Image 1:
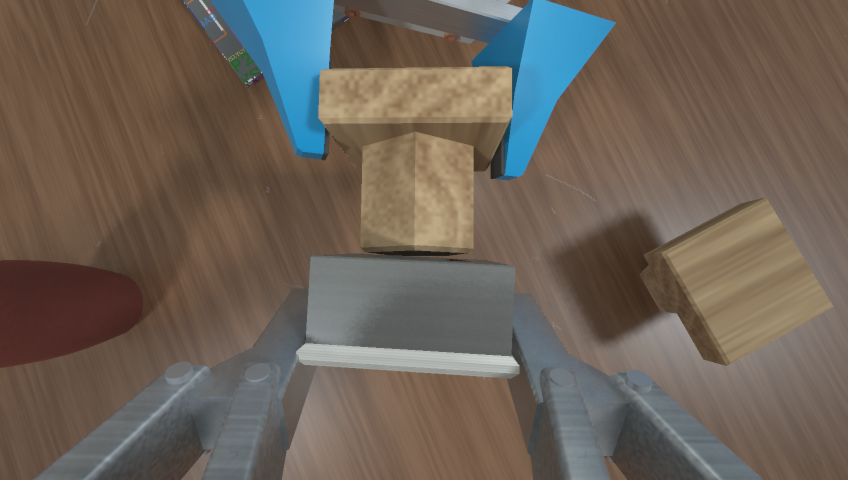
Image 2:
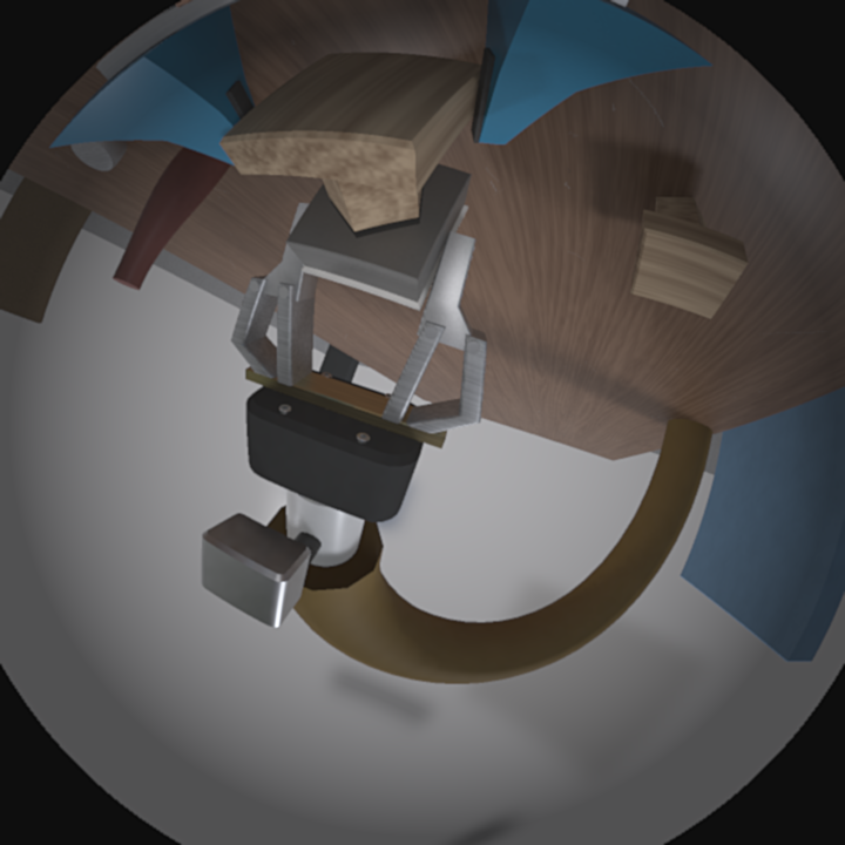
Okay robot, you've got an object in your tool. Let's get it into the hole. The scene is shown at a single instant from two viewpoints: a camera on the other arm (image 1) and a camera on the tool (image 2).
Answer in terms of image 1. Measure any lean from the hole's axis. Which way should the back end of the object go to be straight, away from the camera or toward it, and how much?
Toward the camera, 4 degrees.
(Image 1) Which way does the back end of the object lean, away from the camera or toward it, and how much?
Away from the camera, 4 degrees.
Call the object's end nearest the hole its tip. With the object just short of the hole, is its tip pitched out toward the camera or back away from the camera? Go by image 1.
Out toward the camera
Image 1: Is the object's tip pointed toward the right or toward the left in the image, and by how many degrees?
Toward the right, 2°
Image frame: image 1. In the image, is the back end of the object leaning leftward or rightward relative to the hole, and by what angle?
Leftward, 2°
